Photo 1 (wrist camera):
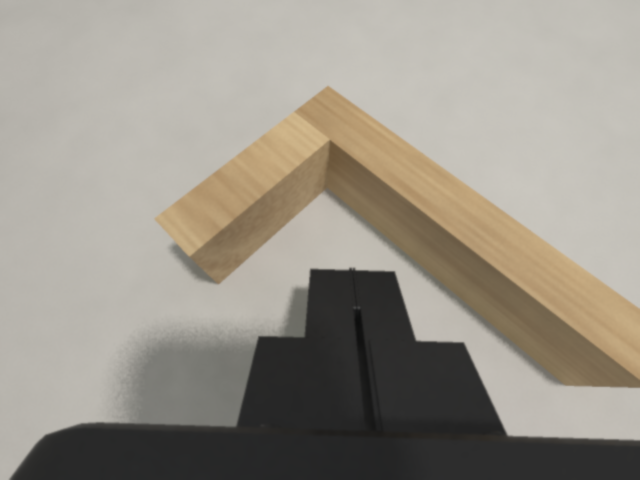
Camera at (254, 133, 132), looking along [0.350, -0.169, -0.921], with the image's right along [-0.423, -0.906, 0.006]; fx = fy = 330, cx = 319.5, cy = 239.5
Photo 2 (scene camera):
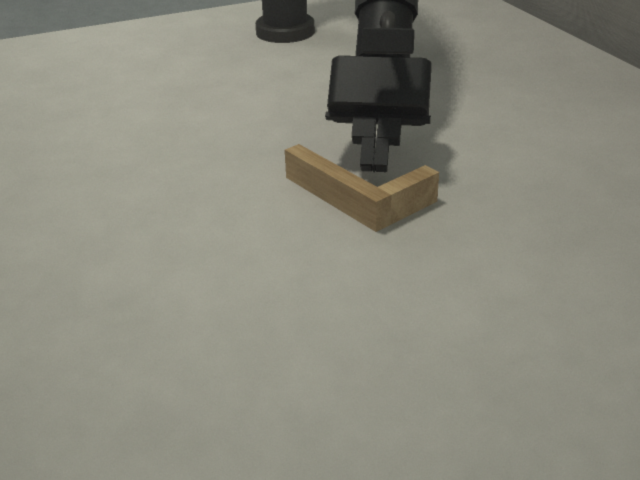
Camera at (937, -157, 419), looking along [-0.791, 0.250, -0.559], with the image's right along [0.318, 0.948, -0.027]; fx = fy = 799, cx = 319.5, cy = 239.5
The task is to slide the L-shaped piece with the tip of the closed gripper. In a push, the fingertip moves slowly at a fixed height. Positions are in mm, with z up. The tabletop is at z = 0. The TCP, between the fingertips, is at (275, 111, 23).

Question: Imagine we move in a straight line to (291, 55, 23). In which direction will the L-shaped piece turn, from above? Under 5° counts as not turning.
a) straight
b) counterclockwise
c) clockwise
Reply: b

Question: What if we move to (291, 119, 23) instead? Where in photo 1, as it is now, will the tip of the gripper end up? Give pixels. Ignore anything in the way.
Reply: (310, 255)

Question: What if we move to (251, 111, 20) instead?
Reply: (384, 358)
